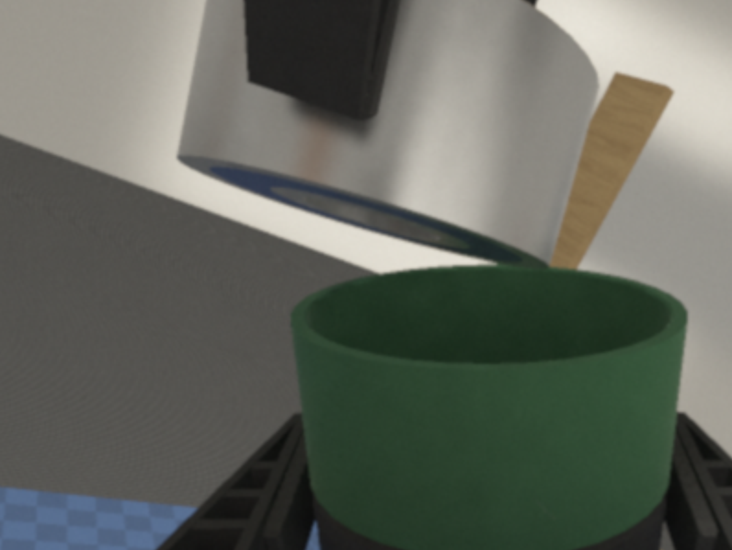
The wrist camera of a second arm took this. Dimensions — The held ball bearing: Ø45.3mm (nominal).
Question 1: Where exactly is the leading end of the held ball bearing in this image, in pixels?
(373, 219)
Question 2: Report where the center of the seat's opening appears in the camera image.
(488, 303)
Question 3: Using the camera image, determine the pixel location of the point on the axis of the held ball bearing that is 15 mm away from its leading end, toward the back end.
(402, 95)
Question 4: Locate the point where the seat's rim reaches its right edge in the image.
(662, 298)
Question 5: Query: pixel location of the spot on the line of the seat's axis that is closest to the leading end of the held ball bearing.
(488, 218)
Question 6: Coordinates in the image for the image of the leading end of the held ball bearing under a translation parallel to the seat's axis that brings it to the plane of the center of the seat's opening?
(379, 304)
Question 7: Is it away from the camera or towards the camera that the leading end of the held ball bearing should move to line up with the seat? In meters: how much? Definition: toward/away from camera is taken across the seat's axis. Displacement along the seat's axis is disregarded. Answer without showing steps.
0.0011 m towards
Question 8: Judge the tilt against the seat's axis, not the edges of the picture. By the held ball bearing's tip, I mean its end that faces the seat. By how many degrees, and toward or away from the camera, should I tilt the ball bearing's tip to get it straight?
14 degrees, away from the camera.
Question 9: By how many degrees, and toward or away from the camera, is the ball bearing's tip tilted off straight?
14 degrees, toward the camera.
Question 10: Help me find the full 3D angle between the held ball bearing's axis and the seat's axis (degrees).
22
